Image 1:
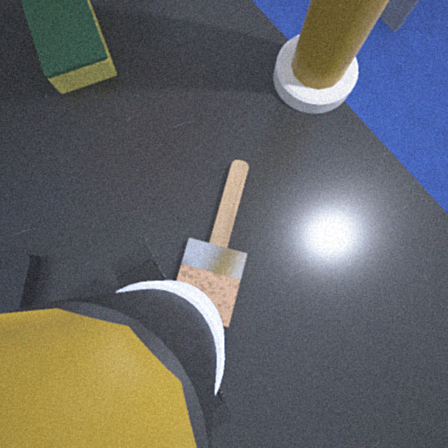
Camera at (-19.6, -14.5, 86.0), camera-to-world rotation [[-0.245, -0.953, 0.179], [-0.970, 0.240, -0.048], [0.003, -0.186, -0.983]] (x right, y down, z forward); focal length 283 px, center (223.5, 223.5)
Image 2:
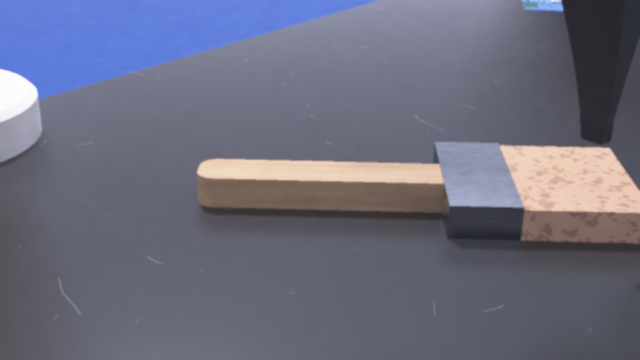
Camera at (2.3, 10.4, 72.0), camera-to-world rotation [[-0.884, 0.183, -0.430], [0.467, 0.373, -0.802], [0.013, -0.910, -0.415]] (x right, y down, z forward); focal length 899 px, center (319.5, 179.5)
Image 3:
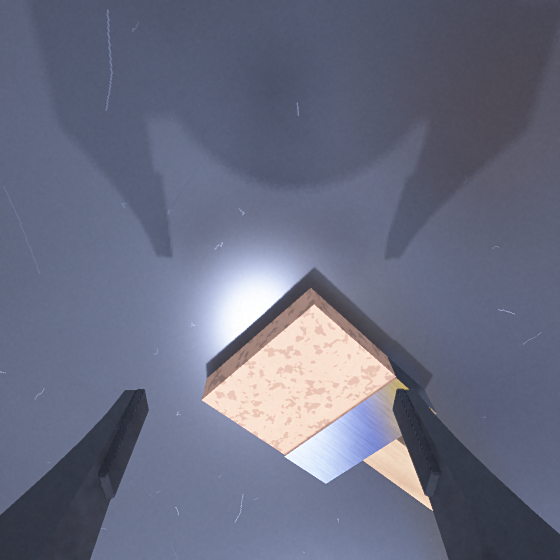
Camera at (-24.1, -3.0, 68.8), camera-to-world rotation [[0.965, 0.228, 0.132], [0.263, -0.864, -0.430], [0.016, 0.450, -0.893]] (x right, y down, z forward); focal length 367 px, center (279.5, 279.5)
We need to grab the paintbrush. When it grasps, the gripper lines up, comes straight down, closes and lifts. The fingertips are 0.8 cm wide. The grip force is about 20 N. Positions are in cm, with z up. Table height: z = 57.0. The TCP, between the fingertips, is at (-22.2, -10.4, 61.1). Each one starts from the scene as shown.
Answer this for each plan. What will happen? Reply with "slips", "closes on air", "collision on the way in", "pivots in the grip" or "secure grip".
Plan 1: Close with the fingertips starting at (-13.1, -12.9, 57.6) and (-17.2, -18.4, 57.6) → secure grip
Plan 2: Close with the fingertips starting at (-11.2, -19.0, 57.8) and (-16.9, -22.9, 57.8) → collision on the way in
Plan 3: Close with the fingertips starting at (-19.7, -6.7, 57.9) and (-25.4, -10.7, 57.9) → closes on air
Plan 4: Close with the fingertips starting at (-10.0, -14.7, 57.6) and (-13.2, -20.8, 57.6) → secure grip
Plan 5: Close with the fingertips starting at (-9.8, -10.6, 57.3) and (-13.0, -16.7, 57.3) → collision on the way in
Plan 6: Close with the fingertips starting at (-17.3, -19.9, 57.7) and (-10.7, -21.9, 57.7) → closes on air
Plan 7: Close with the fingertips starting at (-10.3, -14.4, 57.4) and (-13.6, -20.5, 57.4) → secure grip
